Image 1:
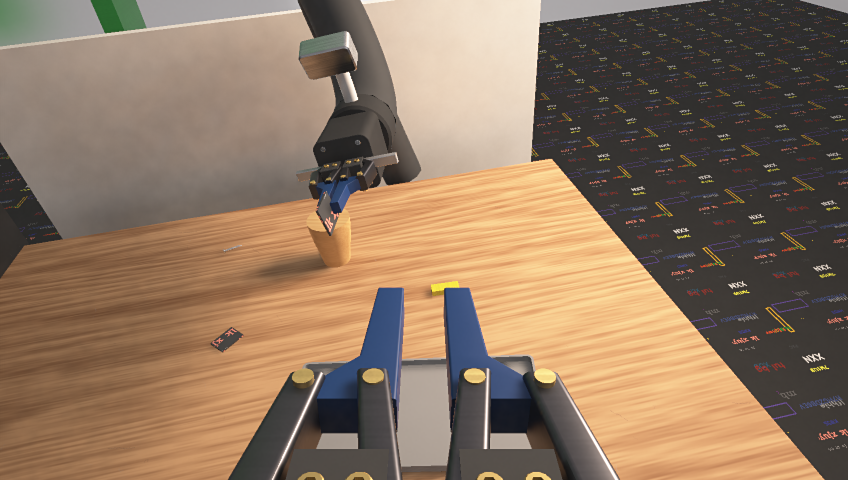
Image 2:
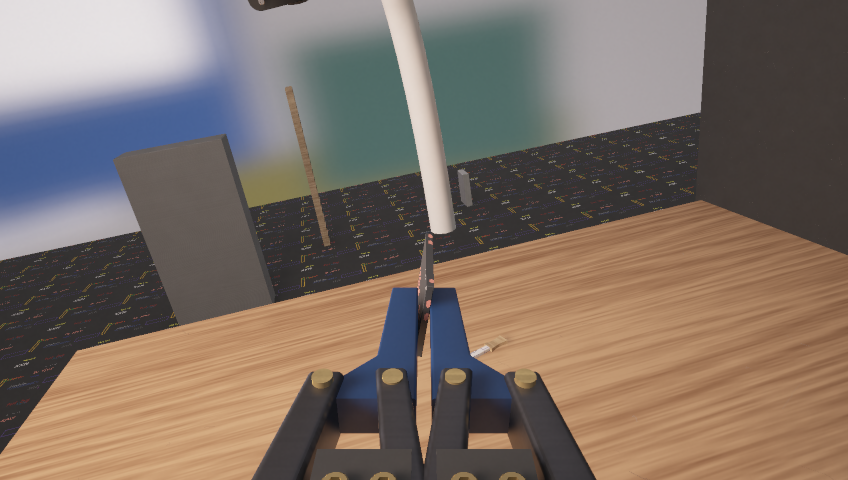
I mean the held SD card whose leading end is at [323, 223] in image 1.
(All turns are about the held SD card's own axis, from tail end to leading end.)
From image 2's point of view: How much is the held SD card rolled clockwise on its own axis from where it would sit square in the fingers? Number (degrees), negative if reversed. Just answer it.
+8.0
